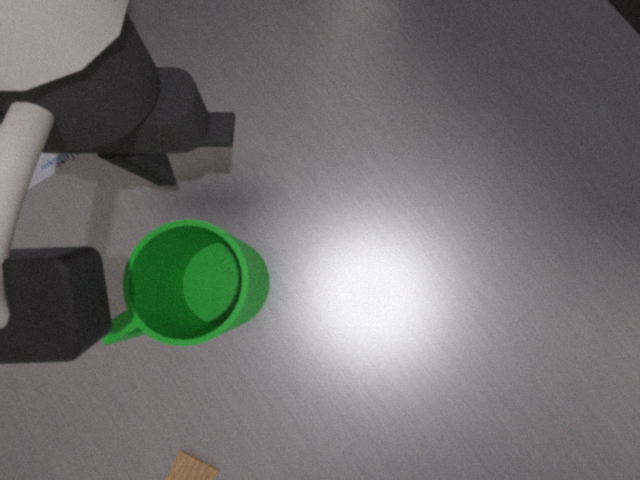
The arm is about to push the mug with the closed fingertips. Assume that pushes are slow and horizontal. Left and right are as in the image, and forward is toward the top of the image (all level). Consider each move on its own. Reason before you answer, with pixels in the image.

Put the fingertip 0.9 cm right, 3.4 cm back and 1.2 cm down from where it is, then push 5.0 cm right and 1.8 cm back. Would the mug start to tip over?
Center of mass: [203, 287]
Path: [183, 230] to [247, 253]
The push is 1.5 cm up, and the edge of the base is 3.8 cm past the center of mass.
Tipping takes table friction over about 2.5, and most tables have less.
Answer: No.

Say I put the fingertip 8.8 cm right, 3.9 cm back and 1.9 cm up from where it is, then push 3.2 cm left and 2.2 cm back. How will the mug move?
Center of mass: [203, 287]
Path: [281, 230] to [233, 262]
Looking along the push, its line passes 0.1 cm right of the center of mass.
That leaves almost no lever to turn it.
Answer: It slides along with almost no turn.
